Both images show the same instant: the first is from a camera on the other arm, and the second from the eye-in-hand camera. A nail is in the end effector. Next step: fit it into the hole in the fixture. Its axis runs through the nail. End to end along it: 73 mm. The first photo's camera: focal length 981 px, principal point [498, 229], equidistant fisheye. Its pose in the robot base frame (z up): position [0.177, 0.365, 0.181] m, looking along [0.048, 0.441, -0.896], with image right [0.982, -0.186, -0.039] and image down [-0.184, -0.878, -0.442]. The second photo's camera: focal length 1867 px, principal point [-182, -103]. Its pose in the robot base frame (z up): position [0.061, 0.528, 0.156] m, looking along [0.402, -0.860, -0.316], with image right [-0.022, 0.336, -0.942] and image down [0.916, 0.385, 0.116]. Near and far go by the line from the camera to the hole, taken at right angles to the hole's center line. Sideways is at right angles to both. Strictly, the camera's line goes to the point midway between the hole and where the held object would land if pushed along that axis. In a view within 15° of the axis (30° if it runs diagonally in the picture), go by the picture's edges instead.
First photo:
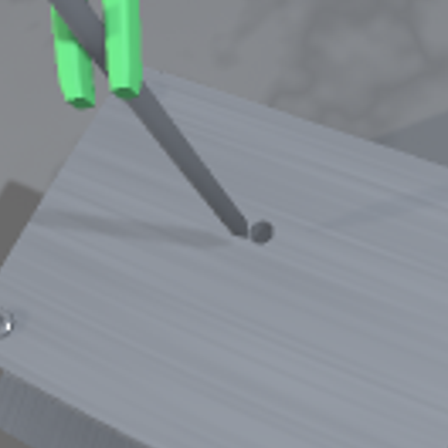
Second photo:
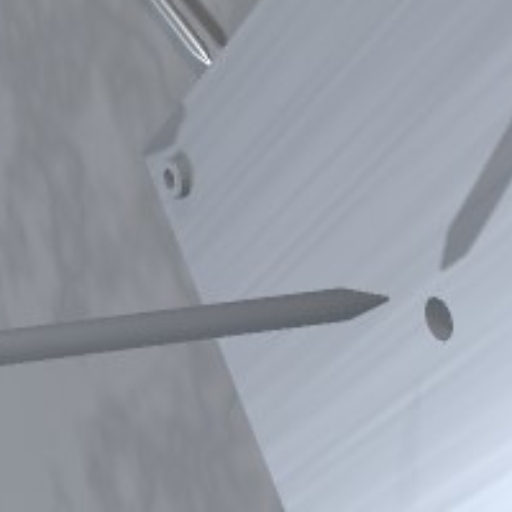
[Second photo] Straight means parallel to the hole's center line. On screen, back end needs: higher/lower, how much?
Lower, 4°

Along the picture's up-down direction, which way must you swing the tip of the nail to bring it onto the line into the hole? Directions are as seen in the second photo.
Upward

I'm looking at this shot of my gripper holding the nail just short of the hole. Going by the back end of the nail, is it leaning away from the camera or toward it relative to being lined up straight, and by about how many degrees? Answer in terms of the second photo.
Away from the camera, 3°

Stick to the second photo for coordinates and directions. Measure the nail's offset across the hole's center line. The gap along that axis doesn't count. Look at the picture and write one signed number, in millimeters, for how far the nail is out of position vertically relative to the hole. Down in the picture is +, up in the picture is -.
-2 mm

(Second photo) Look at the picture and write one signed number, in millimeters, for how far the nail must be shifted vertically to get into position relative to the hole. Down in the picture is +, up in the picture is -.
+2 mm
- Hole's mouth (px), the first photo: [261, 232]
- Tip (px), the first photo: [246, 237]
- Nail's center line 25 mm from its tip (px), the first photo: [185, 158]
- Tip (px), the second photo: [388, 298]
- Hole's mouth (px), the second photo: [438, 319]
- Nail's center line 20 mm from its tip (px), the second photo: [160, 327]
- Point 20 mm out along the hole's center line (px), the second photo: [223, 367]
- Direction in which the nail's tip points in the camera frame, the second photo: [0.97, -0.06, 0.24]
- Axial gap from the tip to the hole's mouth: 0.4 cm
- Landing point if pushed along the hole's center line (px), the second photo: [424, 290]
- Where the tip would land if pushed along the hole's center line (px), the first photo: [253, 248]

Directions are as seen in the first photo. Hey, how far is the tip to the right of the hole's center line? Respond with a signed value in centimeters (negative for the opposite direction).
-0.2

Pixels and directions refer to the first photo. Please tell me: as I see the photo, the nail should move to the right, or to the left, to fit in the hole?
To the right
